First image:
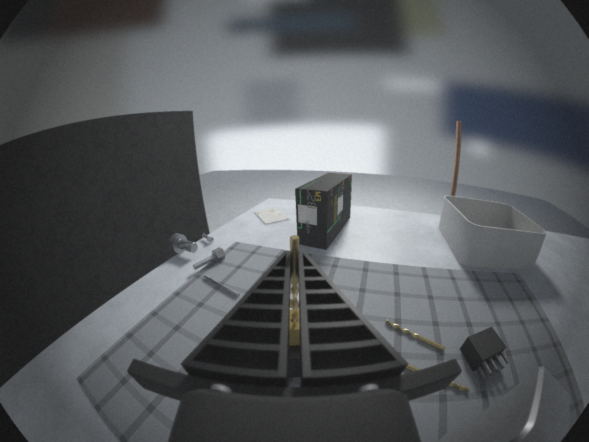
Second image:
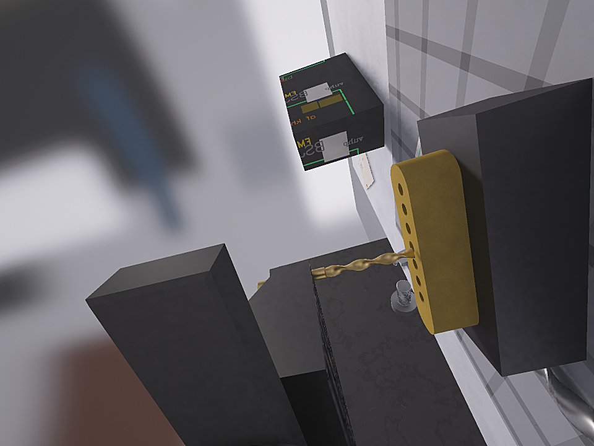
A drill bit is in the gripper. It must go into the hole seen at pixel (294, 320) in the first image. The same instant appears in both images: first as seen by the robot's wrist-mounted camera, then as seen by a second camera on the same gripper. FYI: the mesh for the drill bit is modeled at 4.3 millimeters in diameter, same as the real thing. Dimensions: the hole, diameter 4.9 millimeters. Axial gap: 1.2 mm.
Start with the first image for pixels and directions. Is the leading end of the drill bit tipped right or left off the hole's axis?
left
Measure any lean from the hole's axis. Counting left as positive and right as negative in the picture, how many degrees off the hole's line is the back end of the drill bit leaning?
-2.6°
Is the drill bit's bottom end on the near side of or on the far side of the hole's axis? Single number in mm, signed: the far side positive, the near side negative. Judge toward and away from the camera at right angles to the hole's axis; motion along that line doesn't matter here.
-4.4
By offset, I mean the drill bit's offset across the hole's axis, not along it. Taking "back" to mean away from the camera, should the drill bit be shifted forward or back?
back
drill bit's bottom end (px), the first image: (294, 323)
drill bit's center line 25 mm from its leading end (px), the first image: (294, 295)
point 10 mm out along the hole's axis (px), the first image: (293, 309)
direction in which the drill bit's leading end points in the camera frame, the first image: [0.00, 0.92, 0.38]
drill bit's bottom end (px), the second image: (413, 253)
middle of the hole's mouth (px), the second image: (411, 247)
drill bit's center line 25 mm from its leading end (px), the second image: (348, 267)
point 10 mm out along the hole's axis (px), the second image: (386, 253)
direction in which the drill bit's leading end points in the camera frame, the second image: [0.97, -0.24, -0.10]
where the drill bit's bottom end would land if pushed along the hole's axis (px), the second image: (416, 252)
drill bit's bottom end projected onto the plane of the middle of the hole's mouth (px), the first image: (294, 325)
